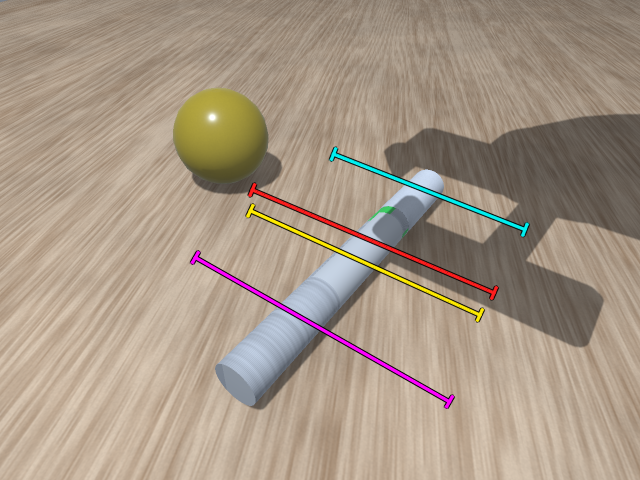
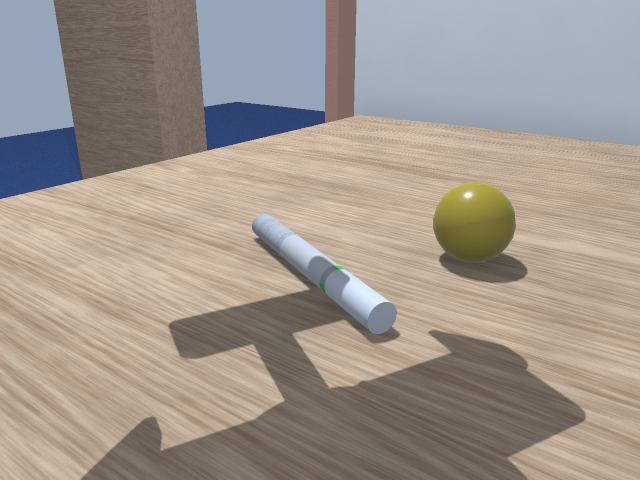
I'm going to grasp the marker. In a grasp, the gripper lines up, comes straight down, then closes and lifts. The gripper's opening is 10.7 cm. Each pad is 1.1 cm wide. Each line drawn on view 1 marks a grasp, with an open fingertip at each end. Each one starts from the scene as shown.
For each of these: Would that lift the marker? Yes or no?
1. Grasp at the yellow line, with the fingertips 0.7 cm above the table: Yes
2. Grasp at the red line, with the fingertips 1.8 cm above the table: No
